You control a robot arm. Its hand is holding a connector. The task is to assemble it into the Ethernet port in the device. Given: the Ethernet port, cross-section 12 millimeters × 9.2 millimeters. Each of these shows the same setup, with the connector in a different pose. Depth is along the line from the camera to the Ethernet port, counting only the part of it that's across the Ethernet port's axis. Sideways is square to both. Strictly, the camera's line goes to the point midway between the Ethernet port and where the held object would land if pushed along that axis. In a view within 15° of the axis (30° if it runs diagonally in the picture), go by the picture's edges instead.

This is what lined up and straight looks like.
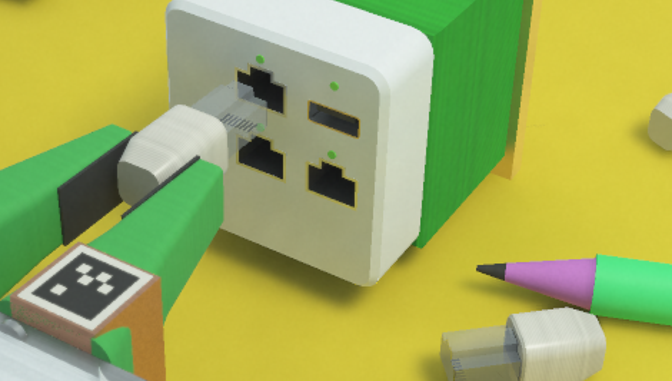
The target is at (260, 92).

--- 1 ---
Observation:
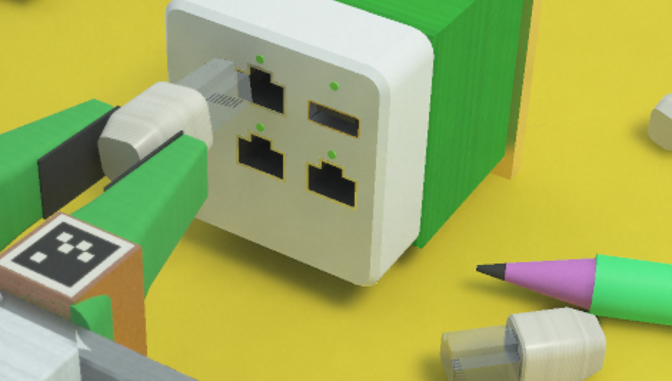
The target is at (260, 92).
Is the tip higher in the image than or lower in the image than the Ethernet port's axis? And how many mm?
higher, 5.9 mm
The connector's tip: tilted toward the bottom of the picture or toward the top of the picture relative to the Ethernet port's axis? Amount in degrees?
0°
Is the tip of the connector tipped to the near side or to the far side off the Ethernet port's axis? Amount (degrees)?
0°
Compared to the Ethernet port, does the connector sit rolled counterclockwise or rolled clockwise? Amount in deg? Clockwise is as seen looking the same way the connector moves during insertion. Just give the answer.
counterclockwise, 8°
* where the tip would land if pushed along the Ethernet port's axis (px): (245, 69)
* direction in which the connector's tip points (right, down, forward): [0.43, -0.45, 0.78]

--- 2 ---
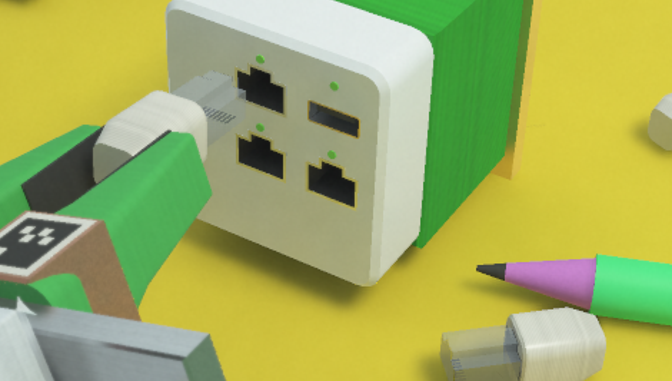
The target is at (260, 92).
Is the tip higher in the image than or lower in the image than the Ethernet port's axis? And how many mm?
higher, 4.2 mm
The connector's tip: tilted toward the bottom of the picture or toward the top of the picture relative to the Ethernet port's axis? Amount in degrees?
down, 1°
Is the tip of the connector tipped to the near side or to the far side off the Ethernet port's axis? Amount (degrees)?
far side, 5°
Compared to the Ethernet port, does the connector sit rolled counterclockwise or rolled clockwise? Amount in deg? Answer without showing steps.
counterclockwise, 2°
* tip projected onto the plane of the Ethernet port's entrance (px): (258, 68)
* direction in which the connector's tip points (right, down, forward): [0.39, -0.40, 0.83]

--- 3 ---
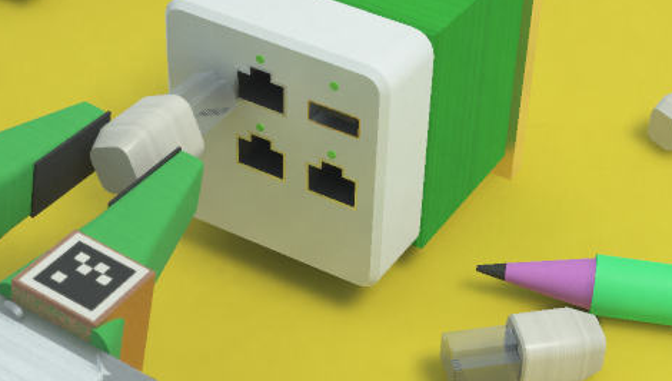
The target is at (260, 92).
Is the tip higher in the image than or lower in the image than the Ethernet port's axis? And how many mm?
higher, 5.9 mm
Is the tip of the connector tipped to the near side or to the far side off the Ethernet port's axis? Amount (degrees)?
far side, 3°
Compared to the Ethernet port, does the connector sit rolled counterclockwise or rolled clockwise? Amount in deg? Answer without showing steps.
counterclockwise, 23°
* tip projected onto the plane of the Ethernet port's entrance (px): (218, 90)
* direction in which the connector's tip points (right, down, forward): [0.39, -0.44, 0.81]
